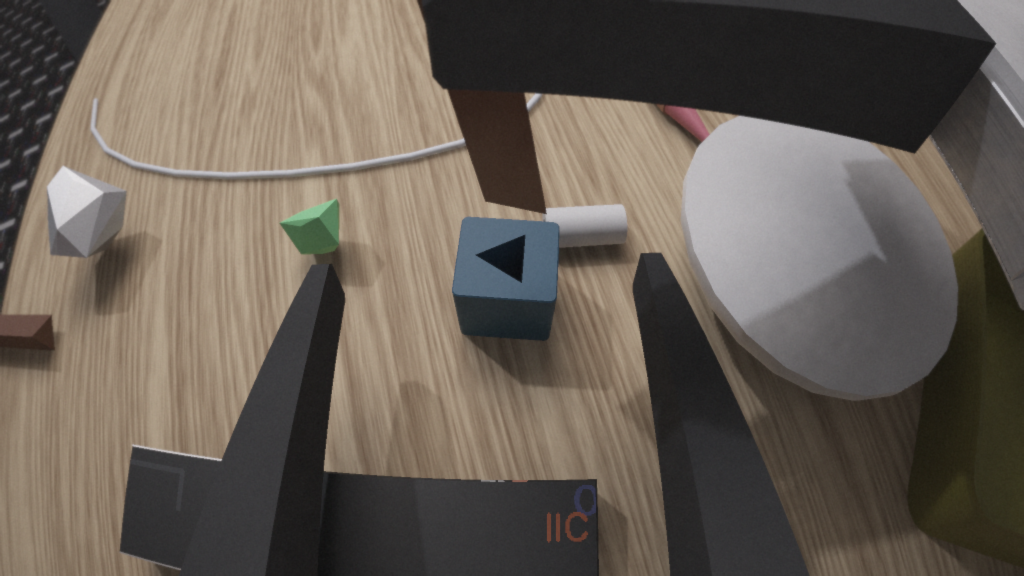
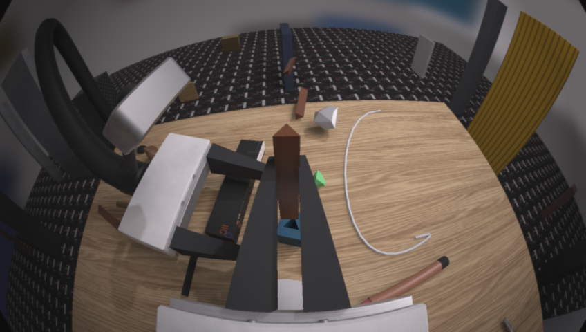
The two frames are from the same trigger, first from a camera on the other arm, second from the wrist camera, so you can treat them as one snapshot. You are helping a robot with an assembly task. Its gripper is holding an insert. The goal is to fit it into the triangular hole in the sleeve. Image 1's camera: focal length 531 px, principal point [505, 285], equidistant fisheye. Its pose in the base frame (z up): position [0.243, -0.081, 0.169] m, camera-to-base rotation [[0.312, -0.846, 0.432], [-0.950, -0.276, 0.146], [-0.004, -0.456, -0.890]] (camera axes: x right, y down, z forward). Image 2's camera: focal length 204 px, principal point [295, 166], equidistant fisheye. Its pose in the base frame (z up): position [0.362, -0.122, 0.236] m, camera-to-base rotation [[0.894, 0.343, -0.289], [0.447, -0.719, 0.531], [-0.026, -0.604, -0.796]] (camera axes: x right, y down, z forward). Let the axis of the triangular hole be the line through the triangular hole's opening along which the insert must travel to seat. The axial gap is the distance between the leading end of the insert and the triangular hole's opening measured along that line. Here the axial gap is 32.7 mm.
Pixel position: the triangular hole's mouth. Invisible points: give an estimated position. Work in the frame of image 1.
[507, 257]
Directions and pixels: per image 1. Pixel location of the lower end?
[521, 192]
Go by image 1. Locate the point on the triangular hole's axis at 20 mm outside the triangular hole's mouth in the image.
[507, 219]
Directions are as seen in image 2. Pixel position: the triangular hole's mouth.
[292, 224]
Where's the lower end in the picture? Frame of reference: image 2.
[289, 214]
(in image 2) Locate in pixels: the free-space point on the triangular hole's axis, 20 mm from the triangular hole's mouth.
[291, 216]
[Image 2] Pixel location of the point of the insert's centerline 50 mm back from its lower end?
[287, 177]
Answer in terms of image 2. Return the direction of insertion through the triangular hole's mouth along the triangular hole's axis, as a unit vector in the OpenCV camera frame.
[0.03, 0.60, 0.80]
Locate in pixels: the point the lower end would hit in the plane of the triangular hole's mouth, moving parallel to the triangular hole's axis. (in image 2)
[290, 227]
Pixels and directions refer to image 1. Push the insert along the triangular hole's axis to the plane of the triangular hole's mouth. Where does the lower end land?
[519, 258]
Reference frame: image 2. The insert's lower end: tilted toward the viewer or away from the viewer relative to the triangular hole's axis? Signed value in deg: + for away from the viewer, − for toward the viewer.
-9
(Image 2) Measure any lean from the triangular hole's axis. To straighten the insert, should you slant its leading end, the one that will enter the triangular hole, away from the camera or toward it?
away
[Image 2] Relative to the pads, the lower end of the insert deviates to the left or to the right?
left
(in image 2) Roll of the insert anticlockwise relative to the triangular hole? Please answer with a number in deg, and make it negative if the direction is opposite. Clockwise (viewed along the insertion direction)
14
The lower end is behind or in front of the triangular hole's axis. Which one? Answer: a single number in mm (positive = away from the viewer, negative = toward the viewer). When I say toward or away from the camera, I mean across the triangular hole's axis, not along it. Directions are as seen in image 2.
-3.3
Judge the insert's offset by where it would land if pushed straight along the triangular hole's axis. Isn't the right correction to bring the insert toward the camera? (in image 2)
No
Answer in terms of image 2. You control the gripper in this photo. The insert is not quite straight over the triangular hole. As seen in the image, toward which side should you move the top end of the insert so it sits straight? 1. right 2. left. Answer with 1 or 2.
2
